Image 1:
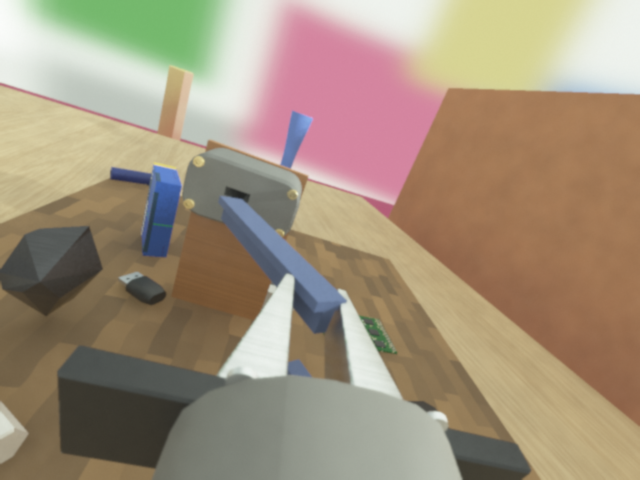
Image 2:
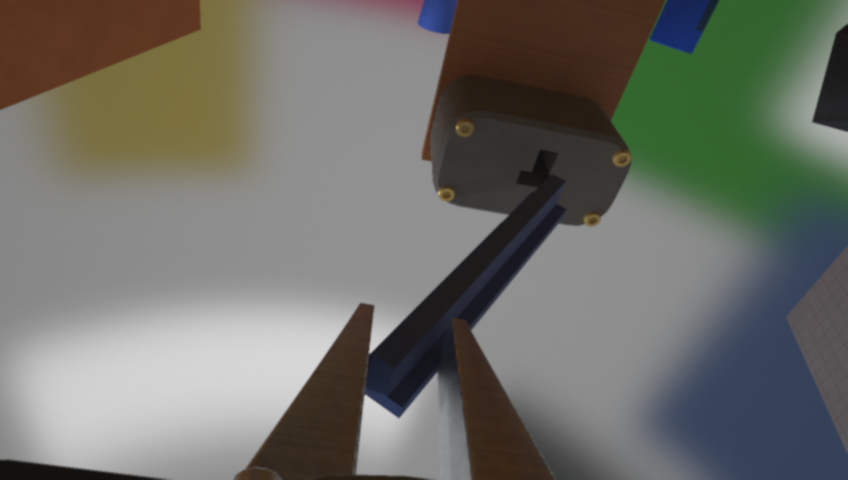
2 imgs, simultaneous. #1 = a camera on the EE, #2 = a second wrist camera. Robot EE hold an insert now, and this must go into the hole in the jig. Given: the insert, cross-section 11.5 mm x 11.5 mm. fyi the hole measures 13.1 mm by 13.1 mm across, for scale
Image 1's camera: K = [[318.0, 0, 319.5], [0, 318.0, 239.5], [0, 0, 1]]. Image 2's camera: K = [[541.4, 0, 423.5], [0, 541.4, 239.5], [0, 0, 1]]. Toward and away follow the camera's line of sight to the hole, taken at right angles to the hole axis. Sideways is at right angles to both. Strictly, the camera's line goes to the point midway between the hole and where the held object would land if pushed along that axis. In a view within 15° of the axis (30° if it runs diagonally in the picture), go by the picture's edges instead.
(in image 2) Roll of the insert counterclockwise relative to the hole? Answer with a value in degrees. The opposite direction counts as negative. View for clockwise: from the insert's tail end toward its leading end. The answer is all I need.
0.0

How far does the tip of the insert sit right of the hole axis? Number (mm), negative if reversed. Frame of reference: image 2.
0.1

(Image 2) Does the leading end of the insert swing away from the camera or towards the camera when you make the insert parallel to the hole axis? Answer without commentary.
Towards

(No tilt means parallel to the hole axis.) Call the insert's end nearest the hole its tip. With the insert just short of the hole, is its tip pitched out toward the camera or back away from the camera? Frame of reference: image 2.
Back away from the camera

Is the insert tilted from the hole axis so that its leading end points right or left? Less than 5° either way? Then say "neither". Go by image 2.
Right
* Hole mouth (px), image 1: (235, 201)
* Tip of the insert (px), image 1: (228, 208)
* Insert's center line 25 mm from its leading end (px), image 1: (247, 230)
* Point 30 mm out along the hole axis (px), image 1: (219, 218)
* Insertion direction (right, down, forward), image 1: [-0.03, -0.36, 0.93]
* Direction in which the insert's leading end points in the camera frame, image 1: [-0.54, -0.45, 0.71]
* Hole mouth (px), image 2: (542, 169)
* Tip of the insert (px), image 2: (552, 193)
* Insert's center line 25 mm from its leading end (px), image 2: (517, 231)
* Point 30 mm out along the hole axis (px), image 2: (563, 226)
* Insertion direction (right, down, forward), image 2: [-0.01, -0.61, 0.80]
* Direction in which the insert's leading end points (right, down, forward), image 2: [0.53, -0.45, 0.72]
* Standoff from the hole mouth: 13.8 mm
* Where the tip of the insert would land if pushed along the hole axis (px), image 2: (543, 169)
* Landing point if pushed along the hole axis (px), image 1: (234, 201)
